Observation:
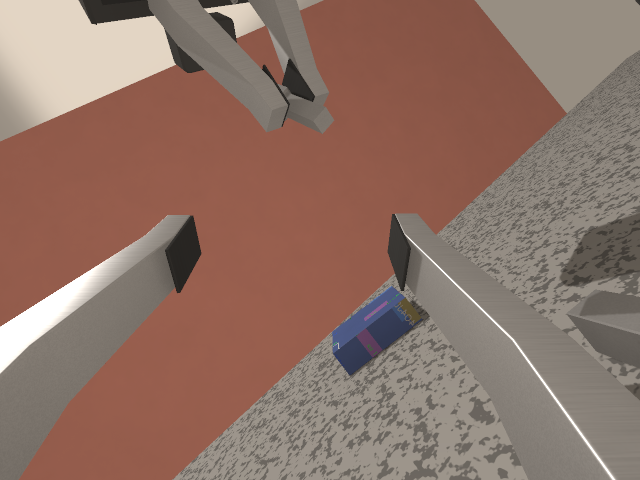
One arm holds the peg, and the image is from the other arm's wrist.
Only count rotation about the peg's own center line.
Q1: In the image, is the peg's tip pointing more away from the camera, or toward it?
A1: Toward
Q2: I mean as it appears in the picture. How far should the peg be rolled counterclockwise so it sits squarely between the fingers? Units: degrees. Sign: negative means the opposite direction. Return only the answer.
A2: -31
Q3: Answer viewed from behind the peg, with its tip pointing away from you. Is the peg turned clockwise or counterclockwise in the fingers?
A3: Clockwise
